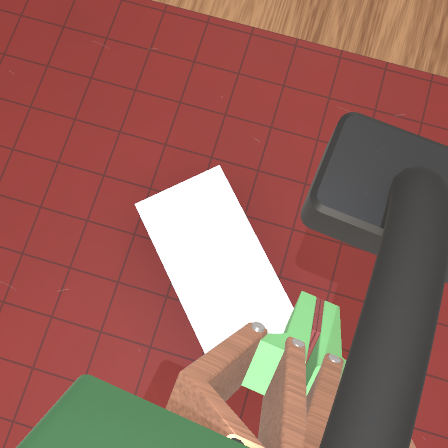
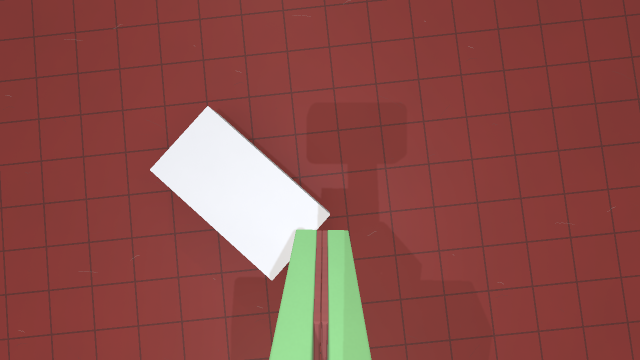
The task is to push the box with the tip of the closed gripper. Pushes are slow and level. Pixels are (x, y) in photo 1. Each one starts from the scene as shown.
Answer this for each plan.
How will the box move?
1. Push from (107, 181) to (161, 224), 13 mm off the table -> It slides along with almost no turn.
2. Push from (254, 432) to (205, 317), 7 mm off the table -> It slides, and turns clockwise by about 15° (seen from above).
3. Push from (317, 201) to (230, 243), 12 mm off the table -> It slides, and turns counterclockwise by about 15° (seen from above).
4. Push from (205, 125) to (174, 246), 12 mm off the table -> It slides, and turns counterclockwise by about 30° (seen from above).
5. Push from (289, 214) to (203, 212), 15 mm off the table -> It slides, and turns counterclockwise by about 35° (seen from above).
